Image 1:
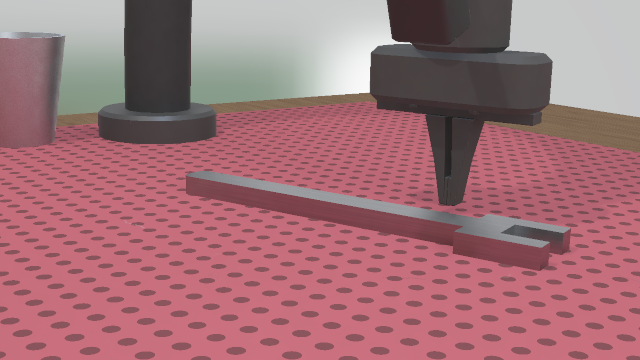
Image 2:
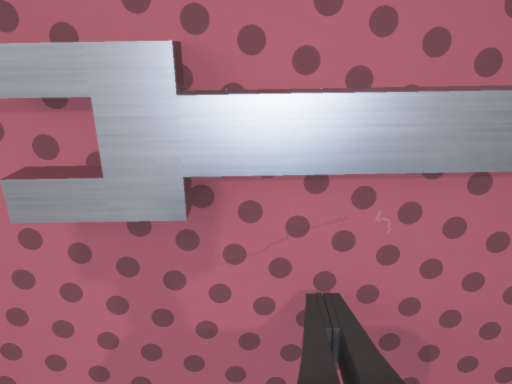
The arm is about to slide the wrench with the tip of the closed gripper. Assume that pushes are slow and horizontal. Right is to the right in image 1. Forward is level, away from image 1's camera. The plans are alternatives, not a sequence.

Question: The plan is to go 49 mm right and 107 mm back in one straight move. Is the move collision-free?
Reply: No

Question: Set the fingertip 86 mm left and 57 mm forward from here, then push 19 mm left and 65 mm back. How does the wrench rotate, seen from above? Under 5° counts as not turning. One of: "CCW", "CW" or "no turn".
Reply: CCW

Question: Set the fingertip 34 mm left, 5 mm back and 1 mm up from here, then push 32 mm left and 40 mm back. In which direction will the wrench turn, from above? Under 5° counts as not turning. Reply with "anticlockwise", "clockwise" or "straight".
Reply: anticlockwise
